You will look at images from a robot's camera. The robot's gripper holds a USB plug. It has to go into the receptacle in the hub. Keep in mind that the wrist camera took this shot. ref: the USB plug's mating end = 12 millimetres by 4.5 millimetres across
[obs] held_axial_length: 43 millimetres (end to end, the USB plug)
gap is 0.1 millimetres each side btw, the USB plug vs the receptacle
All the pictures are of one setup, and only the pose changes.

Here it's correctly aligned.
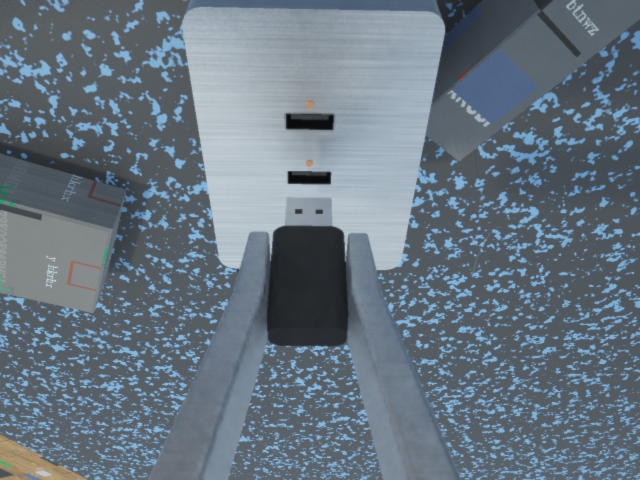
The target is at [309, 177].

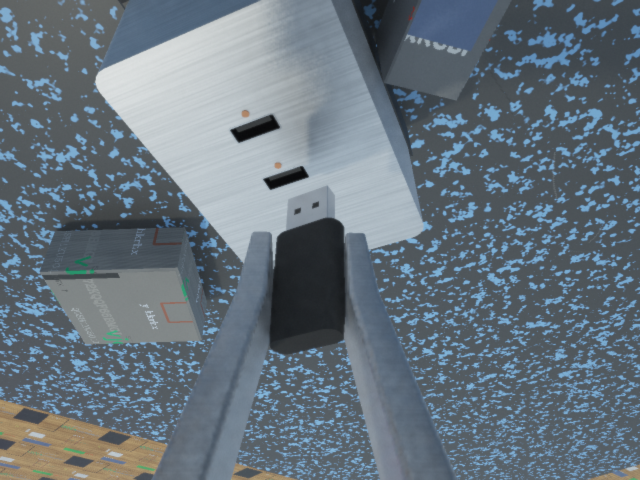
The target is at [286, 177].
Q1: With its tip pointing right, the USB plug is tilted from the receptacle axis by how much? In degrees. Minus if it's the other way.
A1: 2

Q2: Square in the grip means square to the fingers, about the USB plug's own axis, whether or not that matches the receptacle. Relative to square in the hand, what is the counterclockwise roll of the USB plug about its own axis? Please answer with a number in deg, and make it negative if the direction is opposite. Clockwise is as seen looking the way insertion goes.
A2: 30

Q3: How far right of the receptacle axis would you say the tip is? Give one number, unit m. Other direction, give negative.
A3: 0.0068

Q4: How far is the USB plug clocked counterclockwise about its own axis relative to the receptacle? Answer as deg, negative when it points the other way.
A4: 6

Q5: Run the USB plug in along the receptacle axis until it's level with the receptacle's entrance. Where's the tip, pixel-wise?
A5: [310, 171]

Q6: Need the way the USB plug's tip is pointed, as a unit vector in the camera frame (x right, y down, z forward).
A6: [0.02, -0.79, 0.62]

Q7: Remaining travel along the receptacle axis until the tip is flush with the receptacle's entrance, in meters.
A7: 0.0099 m

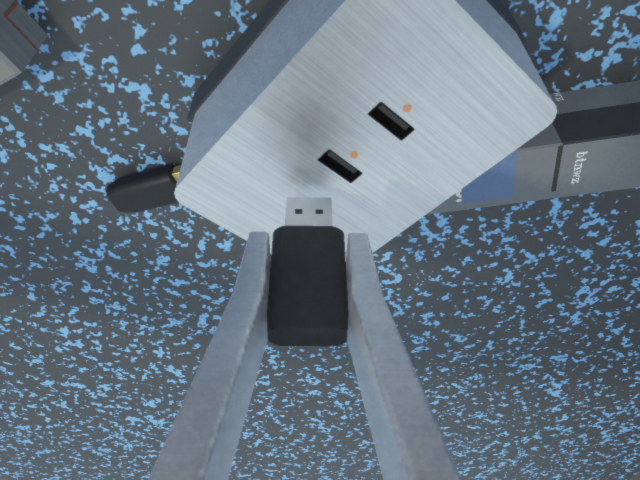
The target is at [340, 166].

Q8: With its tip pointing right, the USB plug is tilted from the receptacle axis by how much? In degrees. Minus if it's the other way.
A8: 0

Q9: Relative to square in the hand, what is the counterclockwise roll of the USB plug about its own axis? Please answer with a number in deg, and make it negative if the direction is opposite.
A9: 0

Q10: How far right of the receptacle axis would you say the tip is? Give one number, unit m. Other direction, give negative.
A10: -0.0085

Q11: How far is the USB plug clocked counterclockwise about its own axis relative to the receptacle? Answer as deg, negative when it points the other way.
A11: 40

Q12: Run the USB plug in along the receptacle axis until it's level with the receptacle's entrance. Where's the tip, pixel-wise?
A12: [309, 190]

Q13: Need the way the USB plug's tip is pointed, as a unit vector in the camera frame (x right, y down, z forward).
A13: [-0.01, -0.72, 0.69]

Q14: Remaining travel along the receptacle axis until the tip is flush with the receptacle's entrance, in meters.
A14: 0.0052 m

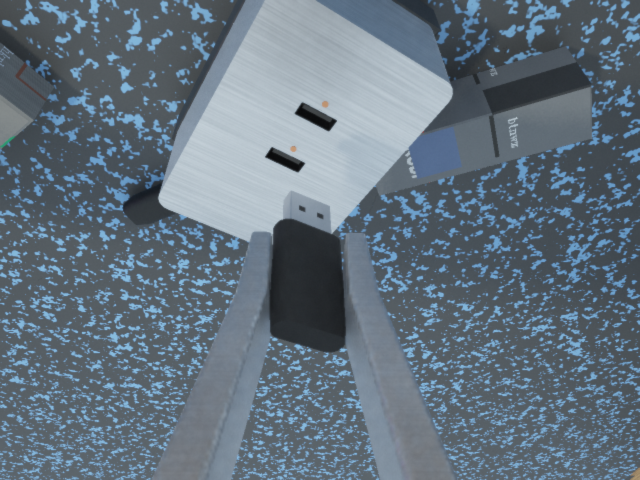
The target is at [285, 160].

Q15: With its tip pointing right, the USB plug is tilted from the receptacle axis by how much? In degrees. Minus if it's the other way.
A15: -1

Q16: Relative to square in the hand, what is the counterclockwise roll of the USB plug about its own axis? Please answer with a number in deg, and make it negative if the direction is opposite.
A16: -29

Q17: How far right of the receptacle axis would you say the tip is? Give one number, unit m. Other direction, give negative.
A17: 0.0066

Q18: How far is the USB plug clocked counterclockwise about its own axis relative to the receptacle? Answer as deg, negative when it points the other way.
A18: 2

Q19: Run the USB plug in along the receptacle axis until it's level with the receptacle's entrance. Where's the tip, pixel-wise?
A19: [307, 137]

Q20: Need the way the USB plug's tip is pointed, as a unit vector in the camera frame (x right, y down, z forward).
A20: [-0.02, -0.72, 0.69]

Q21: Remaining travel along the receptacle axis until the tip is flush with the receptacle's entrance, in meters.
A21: 0.0300 m

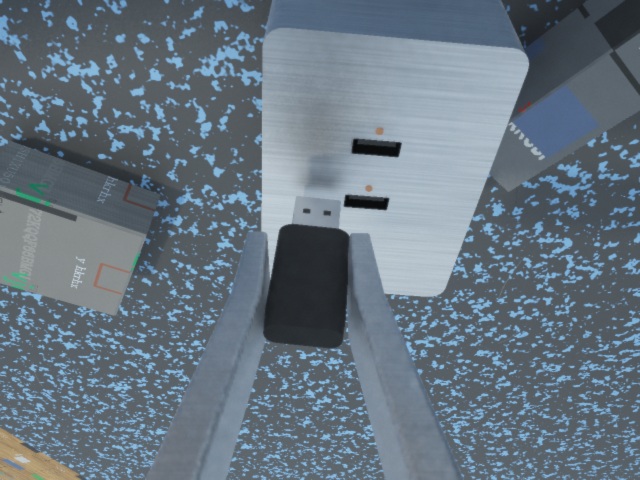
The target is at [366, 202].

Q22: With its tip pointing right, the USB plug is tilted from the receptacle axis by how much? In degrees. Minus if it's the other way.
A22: 2

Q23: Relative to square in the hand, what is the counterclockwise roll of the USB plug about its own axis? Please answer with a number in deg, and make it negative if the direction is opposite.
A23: -3

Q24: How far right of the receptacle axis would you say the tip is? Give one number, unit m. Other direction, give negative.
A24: -0.0131

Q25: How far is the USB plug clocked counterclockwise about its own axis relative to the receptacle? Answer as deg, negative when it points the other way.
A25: 0

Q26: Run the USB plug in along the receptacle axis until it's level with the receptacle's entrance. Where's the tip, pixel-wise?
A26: [318, 193]

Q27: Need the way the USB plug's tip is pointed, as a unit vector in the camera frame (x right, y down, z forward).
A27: [0.07, -0.71, 0.70]

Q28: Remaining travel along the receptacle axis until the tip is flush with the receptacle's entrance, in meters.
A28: 0.0042 m

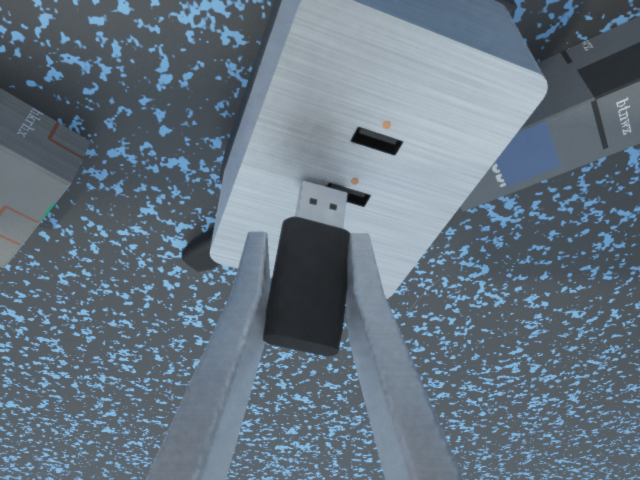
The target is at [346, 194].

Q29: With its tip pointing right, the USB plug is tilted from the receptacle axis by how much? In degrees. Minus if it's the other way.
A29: 8

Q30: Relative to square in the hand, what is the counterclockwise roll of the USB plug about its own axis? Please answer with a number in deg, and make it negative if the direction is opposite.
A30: -15

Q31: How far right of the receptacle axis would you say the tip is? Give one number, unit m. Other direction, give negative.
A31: -0.0061

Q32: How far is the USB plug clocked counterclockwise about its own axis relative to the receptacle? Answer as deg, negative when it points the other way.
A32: 4

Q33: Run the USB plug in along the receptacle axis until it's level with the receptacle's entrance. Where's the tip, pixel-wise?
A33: [323, 188]

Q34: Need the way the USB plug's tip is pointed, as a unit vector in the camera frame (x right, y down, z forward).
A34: [0.12, -0.85, 0.51]

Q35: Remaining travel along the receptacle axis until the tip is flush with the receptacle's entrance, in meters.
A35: 0.0010 m

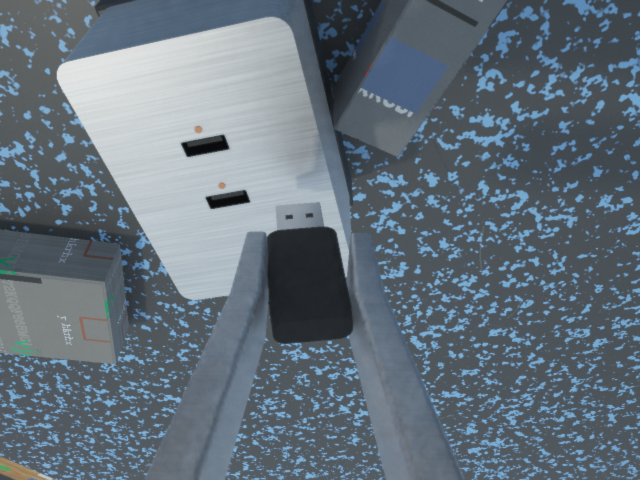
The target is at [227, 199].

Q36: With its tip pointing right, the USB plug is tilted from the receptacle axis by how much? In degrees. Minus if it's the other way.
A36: -6

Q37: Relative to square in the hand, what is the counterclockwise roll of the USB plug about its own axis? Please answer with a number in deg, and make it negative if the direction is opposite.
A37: 2

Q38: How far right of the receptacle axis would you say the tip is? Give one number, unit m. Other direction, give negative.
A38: 0.0196

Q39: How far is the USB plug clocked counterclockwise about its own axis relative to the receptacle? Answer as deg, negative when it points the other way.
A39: -11

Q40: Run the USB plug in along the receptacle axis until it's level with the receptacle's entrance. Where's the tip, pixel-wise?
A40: [299, 188]

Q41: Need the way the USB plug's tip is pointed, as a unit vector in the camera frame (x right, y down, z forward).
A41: [-0.10, -0.64, 0.76]

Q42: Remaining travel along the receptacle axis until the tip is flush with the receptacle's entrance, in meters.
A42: 0.0096 m

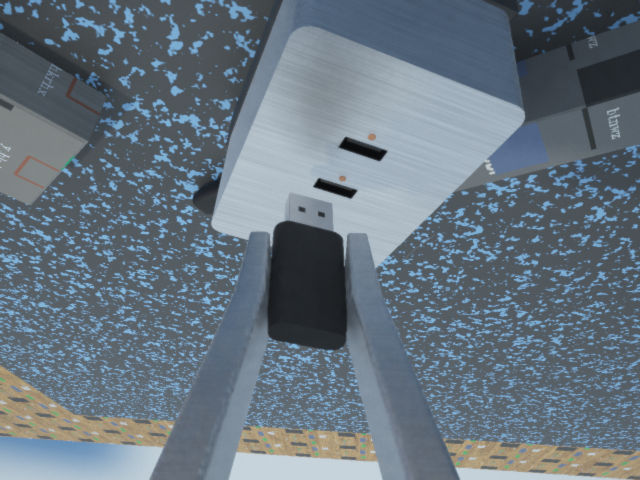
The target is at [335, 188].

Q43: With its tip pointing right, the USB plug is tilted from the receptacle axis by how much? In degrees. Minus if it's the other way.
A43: -4

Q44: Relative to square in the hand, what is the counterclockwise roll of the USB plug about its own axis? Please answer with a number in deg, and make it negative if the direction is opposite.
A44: -18

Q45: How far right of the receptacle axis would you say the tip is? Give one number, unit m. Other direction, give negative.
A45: -0.0069

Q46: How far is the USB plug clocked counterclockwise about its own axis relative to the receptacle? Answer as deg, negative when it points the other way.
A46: 2

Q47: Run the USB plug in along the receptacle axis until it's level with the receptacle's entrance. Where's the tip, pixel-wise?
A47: [312, 172]

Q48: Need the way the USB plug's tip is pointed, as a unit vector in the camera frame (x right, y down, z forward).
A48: [-0.01, -0.72, 0.69]

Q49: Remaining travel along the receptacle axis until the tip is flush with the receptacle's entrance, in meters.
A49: 0.0106 m
